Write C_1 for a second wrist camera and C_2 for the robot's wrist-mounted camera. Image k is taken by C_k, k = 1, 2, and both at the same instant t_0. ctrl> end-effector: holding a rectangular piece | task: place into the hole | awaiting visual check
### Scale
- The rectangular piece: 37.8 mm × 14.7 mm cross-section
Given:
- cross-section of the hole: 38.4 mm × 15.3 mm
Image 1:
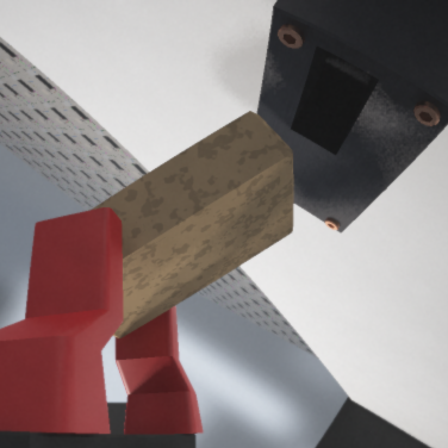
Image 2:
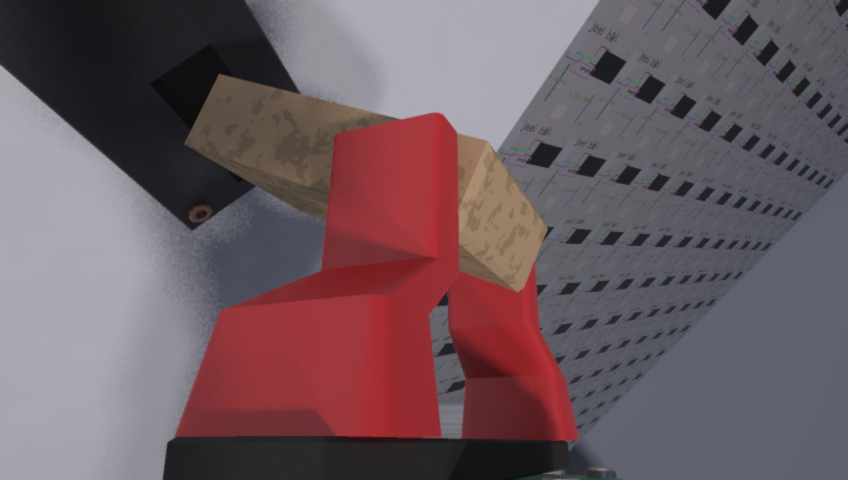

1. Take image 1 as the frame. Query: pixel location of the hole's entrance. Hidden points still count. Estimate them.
(328, 107)

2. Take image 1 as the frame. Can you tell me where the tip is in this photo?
(278, 175)

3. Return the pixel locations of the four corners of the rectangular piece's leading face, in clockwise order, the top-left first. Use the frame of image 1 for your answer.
(258, 114), (292, 150), (293, 225), (268, 193)

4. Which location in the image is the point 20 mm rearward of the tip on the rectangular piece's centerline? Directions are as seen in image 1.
(212, 216)

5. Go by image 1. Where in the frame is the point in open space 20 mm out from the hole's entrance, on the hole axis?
(296, 166)

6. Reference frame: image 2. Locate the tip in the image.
(261, 149)

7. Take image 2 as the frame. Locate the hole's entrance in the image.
(225, 120)

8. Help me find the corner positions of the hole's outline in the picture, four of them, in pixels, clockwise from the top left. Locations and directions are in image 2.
(149, 83), (209, 43), (285, 150), (238, 183)

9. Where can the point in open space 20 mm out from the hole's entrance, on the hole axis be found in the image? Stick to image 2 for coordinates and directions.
(260, 170)

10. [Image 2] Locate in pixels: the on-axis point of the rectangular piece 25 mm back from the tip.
(351, 179)

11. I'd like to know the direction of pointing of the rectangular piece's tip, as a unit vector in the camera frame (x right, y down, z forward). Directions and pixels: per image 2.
[-0.83, -0.30, 0.47]

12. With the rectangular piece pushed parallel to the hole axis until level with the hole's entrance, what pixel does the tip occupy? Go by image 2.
(222, 95)

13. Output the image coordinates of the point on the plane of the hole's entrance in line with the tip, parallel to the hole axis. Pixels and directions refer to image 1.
(313, 114)

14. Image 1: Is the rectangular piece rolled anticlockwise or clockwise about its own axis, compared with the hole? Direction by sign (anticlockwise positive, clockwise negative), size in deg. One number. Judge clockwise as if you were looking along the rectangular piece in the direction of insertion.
14

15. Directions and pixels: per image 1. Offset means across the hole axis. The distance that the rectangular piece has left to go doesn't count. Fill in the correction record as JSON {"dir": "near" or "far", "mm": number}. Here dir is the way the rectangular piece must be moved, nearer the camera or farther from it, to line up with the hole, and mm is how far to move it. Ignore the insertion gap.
{"dir": "near", "mm": 7}

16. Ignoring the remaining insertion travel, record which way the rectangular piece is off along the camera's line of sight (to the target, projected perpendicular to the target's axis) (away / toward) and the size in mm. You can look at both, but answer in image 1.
Away, 7 mm

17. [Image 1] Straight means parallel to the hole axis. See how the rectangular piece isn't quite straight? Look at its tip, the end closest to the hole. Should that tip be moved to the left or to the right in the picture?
Left

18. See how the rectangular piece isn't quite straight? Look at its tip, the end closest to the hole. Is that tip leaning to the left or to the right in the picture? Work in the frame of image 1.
Right

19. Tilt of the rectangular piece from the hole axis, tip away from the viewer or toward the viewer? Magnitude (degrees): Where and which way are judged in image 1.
6 deg toward

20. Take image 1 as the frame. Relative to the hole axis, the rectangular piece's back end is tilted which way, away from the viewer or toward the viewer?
away

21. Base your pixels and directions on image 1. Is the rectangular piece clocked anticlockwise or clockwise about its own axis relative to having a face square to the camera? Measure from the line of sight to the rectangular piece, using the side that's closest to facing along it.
anticlockwise

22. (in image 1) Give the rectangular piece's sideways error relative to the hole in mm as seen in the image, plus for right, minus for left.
-3 mm

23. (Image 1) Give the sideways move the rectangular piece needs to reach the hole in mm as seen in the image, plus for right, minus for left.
+3 mm
